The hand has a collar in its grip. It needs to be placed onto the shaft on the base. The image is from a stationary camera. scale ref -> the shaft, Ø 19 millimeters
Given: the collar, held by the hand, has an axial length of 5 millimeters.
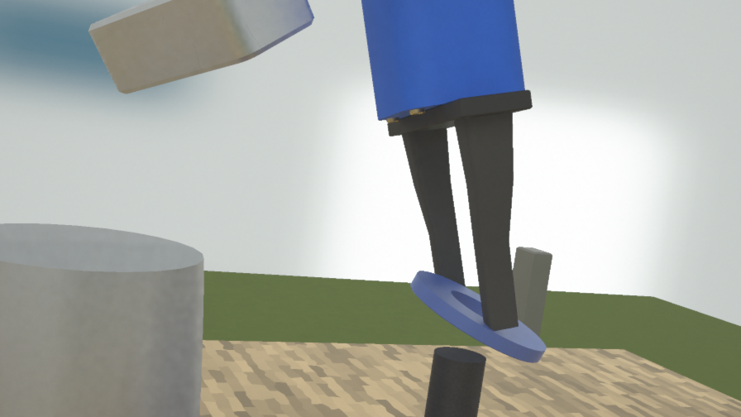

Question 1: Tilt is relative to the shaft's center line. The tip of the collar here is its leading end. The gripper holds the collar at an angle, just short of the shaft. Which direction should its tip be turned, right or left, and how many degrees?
Right, 21 degrees

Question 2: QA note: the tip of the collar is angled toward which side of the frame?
Left

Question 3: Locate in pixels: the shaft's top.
[460, 354]

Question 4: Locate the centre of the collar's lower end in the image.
[474, 321]

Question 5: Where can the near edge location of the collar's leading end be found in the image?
[472, 337]

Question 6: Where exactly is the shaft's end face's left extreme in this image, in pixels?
[434, 349]

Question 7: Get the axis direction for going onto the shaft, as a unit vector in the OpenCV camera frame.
[-0.14, 0.99, 0.09]

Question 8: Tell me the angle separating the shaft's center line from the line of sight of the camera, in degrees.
75

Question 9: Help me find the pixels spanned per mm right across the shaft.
2.8

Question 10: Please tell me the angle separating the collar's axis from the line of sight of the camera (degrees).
79

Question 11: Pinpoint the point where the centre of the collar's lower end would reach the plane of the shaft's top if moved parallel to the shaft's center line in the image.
[469, 353]

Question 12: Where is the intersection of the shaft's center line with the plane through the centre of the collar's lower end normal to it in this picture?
[465, 321]

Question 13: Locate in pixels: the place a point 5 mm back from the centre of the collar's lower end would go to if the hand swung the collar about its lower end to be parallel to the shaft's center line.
[476, 307]

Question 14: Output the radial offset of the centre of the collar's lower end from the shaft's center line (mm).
5.1
